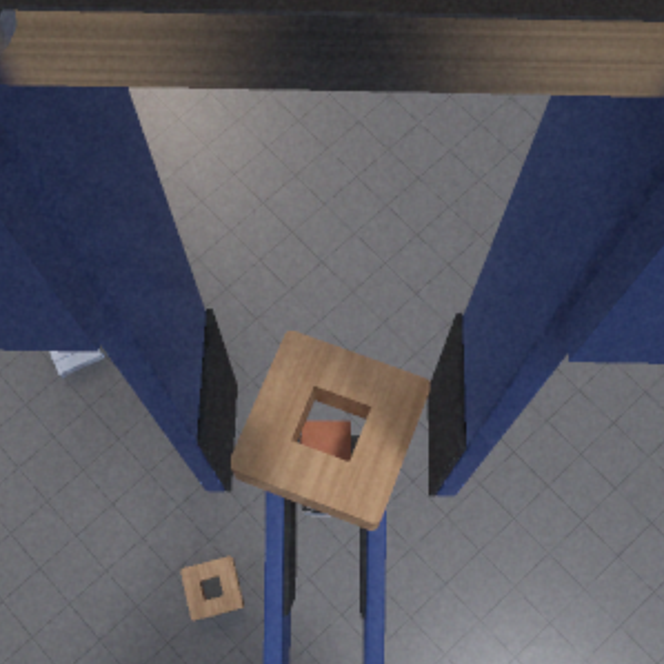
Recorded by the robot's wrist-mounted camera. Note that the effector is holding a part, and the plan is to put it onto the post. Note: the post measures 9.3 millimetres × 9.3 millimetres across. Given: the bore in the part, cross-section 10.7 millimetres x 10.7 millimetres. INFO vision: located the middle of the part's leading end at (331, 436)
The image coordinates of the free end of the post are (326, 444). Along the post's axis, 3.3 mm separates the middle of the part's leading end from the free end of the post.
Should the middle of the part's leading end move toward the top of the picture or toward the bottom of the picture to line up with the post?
down
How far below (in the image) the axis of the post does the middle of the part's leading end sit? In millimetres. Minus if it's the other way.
-0.9
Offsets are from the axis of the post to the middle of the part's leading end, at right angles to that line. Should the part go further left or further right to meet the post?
left
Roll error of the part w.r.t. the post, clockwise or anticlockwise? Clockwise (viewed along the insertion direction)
clockwise
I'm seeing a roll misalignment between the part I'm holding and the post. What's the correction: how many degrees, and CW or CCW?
20° CCW
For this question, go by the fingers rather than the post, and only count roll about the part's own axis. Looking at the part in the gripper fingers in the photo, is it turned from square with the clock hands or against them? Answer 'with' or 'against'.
with
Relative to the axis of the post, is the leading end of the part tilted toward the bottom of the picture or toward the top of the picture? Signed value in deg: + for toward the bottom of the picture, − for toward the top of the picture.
+5
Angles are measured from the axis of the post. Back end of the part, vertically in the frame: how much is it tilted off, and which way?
5°, up
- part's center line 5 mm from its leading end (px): (331, 427)
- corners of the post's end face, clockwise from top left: (301, 420), (351, 421), (350, 469), (300, 469)
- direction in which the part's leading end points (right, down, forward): [0.00, 0.25, 0.97]
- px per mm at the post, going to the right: 5.4
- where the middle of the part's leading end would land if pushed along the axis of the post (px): (331, 440)
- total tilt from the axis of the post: 5°
